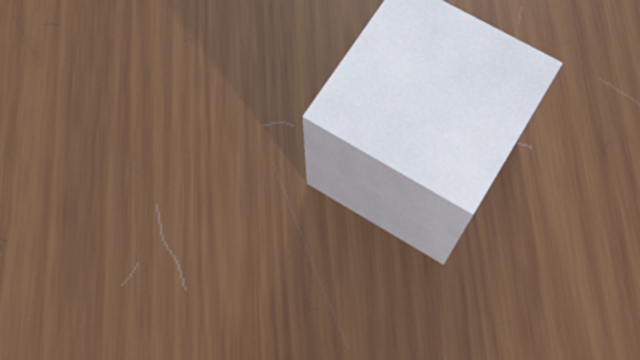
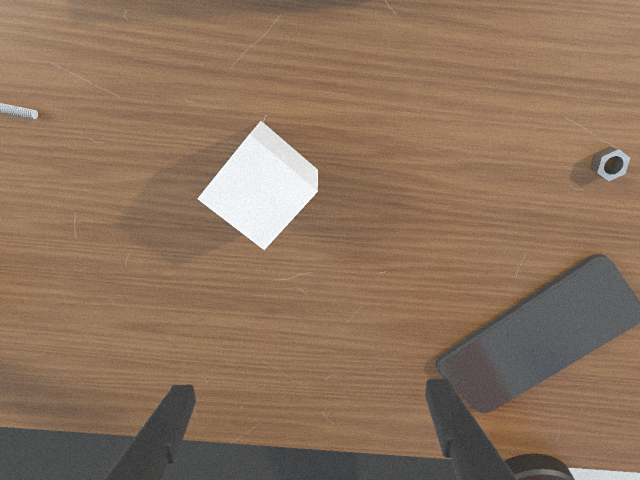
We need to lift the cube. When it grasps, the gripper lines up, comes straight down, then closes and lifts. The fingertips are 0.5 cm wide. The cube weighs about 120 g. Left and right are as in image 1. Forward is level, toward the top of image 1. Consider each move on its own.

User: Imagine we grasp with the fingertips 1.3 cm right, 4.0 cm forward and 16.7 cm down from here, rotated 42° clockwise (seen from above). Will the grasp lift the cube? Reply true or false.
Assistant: true

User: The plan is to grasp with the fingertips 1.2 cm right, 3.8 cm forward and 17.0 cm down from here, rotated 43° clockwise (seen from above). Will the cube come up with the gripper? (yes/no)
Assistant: yes

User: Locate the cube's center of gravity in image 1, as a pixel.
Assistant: (422, 128)

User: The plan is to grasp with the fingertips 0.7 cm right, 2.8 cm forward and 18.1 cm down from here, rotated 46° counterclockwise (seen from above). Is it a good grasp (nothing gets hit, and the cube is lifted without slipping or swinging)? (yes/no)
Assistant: yes

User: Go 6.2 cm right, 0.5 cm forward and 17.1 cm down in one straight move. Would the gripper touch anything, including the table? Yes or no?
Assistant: Yes

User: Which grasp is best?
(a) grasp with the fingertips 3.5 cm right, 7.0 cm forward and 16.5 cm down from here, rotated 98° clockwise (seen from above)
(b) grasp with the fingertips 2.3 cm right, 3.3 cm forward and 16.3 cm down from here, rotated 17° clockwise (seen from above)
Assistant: (b)

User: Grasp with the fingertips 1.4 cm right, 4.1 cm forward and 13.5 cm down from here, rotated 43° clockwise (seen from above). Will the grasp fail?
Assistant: Yes

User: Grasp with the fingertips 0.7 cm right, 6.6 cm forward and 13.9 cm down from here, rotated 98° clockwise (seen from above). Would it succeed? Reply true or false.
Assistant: false

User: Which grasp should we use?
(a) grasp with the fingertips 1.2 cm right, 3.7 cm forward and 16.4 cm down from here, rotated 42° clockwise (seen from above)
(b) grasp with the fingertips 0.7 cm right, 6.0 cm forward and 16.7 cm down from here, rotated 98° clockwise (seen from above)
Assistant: (a)

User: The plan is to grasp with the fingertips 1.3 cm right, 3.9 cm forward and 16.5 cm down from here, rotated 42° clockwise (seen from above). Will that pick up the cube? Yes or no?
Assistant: Yes
